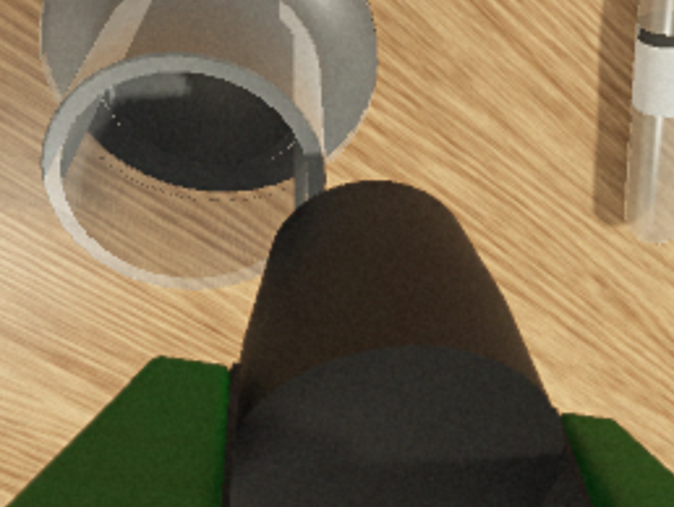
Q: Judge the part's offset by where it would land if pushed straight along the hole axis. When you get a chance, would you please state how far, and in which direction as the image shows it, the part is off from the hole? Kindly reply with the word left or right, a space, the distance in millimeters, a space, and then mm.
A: right 21.5 mm
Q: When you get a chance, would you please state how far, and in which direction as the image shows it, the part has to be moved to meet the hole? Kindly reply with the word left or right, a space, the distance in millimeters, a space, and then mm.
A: left 21.5 mm
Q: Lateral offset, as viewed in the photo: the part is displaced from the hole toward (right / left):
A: Right
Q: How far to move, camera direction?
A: 4.8 mm toward the camera.
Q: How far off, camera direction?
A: 4.8 mm too far from the camera.
